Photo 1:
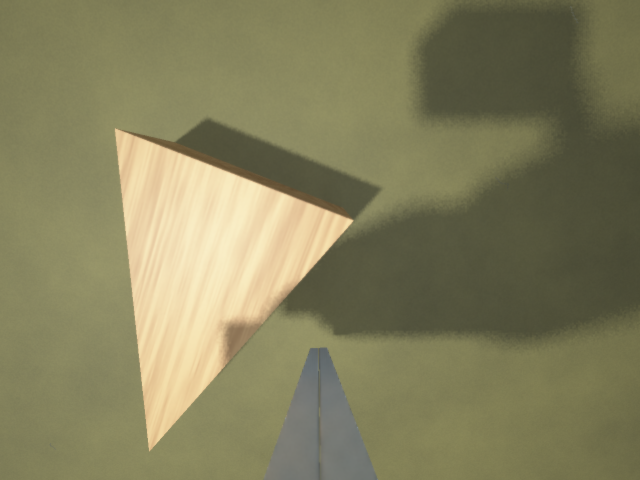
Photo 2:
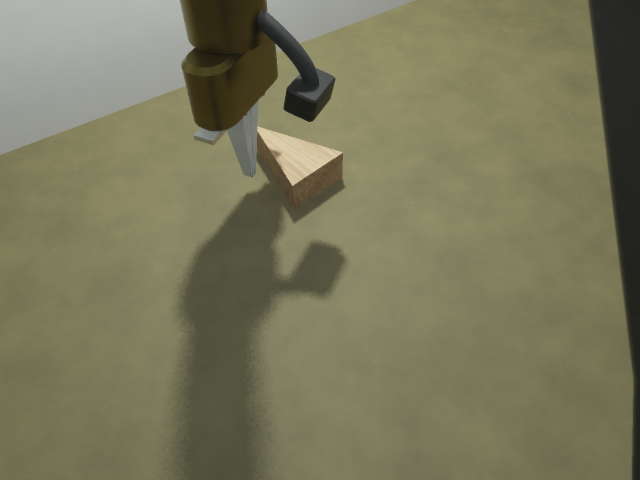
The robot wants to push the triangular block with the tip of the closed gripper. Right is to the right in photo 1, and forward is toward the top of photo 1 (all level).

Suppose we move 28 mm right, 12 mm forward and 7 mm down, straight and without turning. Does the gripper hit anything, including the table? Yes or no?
No

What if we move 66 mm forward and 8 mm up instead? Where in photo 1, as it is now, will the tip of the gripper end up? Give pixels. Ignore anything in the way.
[318, 189]
